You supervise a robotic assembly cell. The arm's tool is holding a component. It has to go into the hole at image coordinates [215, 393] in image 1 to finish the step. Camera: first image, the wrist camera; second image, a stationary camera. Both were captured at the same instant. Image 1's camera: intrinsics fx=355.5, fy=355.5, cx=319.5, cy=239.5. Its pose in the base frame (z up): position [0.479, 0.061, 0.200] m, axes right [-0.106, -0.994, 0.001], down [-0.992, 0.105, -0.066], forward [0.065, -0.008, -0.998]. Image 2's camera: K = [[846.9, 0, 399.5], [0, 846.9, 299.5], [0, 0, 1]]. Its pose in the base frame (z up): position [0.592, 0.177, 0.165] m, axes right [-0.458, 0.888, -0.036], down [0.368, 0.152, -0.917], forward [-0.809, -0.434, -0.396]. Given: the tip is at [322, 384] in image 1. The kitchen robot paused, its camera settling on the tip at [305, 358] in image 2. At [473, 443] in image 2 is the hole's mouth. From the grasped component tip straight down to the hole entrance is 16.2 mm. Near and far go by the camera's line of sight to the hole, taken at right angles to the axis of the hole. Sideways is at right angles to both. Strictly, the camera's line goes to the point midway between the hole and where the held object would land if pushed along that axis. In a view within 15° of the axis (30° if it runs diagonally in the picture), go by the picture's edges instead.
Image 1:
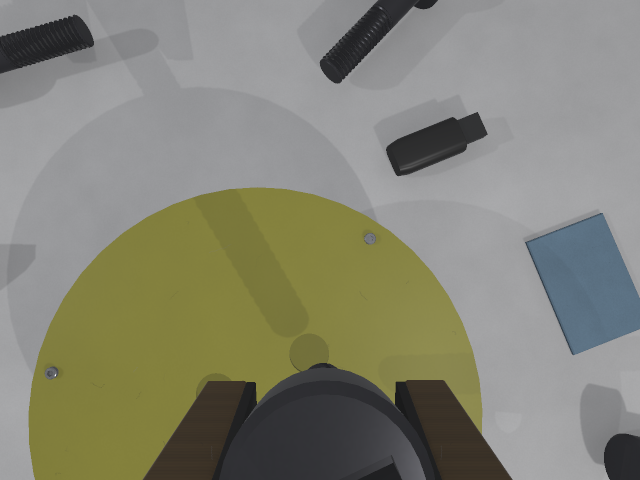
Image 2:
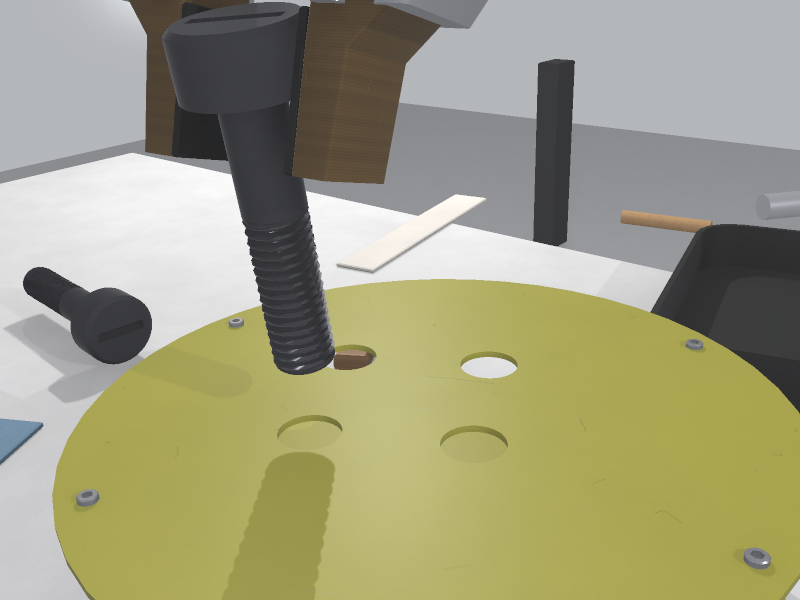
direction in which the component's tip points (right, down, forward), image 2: [0.11, 0.86, 0.50]
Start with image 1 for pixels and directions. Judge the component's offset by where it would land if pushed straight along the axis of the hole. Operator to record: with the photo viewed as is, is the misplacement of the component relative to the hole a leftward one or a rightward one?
Rightward
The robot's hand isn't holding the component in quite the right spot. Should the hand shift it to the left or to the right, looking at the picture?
It should shift it to the left.
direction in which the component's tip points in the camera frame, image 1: [0.00, 0.21, 0.98]
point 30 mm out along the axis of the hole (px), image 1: [189, 427]
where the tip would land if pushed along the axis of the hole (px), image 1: [322, 371]
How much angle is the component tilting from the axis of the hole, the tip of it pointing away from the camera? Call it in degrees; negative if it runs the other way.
8
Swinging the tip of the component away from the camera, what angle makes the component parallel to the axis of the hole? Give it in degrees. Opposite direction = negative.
-8
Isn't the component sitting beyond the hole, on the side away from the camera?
No
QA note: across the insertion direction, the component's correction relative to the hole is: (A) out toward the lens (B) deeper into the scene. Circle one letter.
B
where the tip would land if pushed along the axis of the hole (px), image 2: [310, 413]
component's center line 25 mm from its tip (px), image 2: [287, 272]
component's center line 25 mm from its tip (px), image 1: [323, 400]
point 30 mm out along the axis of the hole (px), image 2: [473, 332]
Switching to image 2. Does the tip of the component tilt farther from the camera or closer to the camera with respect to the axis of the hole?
farther
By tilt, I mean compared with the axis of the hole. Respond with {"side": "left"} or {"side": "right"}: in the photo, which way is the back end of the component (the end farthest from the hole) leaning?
{"side": "left"}
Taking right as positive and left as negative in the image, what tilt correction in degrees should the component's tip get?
-5°
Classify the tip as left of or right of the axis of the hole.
left
